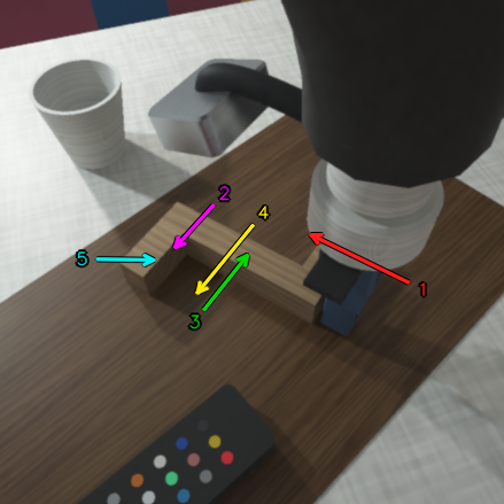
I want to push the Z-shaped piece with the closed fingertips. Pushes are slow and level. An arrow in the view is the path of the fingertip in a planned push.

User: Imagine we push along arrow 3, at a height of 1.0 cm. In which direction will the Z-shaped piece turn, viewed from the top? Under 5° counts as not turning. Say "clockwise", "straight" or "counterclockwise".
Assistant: straight
